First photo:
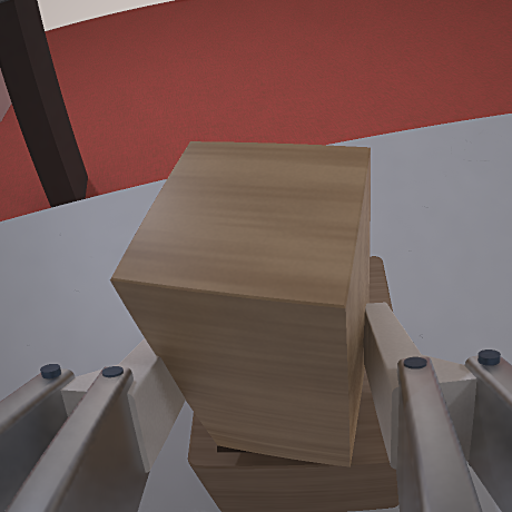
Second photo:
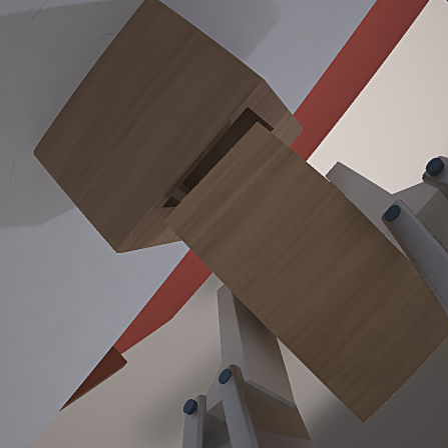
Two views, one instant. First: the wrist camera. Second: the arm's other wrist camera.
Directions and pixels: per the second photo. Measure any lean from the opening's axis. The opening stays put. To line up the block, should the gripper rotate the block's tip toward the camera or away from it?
Rotate the tip 5.9° toward the camera.

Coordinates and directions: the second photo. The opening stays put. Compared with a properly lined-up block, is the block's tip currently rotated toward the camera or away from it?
The tip is rotated 5.9° away from the camera.

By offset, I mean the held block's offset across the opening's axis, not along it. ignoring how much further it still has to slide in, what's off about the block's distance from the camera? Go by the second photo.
it's too close

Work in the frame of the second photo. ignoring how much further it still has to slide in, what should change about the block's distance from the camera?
make it farther

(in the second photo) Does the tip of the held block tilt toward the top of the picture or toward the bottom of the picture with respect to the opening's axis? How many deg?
Down, 1.2°

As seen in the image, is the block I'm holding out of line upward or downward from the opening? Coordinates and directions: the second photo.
downward

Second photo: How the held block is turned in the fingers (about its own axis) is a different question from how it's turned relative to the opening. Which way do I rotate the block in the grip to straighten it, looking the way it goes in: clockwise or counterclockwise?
counterclockwise

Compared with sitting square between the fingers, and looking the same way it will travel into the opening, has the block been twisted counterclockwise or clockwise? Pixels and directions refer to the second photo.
clockwise

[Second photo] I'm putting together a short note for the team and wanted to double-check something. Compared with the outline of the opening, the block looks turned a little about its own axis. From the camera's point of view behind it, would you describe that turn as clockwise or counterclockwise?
Clockwise

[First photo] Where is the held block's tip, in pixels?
[295, 398]

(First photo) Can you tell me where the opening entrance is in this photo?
[282, 396]

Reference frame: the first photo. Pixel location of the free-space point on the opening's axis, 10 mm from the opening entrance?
[280, 381]

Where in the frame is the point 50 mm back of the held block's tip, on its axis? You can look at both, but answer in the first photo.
[275, 316]

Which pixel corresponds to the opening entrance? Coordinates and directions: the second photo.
[223, 163]

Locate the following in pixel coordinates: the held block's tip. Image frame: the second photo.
[225, 187]

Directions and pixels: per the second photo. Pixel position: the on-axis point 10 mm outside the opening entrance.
[242, 181]

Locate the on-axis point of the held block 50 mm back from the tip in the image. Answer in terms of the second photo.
[326, 282]

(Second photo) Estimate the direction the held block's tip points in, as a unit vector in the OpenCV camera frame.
[-0.66, -0.65, 0.39]

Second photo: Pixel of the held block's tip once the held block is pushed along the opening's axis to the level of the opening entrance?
[209, 172]

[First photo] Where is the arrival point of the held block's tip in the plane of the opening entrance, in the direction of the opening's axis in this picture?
[297, 409]

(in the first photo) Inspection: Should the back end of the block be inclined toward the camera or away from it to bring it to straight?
The back end should be inclined 5.3° away from the camera.

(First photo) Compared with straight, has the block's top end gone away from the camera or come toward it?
Toward
